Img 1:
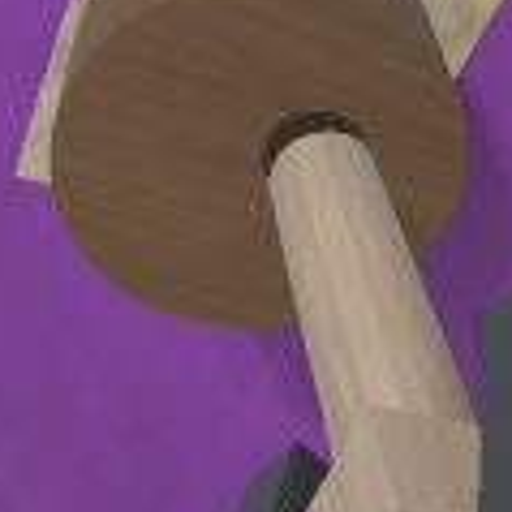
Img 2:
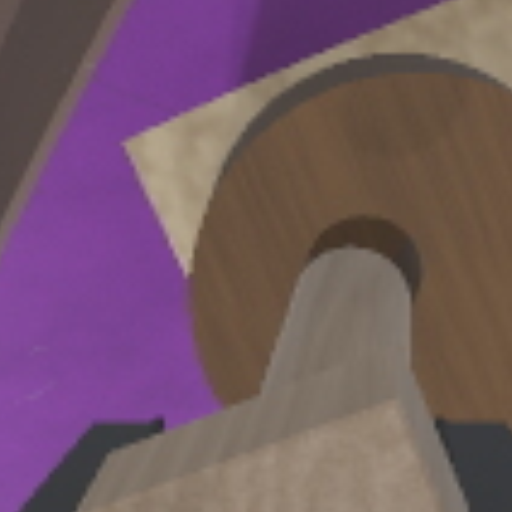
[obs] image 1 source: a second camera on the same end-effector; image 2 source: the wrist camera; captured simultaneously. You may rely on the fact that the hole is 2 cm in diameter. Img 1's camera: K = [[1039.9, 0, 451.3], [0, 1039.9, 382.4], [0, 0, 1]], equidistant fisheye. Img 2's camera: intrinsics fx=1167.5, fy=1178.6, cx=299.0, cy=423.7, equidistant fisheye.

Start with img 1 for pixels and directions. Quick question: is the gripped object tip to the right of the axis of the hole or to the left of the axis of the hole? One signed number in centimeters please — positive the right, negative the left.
0.09

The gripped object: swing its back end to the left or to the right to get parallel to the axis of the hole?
left

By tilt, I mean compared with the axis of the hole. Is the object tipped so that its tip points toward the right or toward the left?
Its tip points toward the left.

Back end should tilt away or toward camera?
away

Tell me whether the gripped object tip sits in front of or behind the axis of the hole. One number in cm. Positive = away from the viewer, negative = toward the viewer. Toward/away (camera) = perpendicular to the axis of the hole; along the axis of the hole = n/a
-0.30

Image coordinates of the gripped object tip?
(322, 179)

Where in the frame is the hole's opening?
(314, 157)

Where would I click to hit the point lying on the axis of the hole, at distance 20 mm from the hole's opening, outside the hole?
(324, 221)

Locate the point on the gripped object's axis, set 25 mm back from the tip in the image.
(348, 261)

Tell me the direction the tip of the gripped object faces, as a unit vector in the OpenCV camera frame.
[-0.26, -0.67, 0.70]

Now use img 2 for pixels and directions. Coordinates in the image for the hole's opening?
(363, 273)

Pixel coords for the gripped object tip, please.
(352, 304)

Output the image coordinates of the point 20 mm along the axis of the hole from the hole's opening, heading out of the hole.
(370, 308)

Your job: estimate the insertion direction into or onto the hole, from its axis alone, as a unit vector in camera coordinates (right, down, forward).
[0.00, -0.39, 0.92]

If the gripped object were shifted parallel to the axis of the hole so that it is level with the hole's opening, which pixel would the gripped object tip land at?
(349, 284)

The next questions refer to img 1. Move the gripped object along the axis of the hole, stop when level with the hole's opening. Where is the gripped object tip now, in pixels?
(317, 143)

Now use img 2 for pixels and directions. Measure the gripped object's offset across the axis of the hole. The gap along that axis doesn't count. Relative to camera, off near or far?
Far

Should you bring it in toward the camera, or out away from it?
In toward the camera
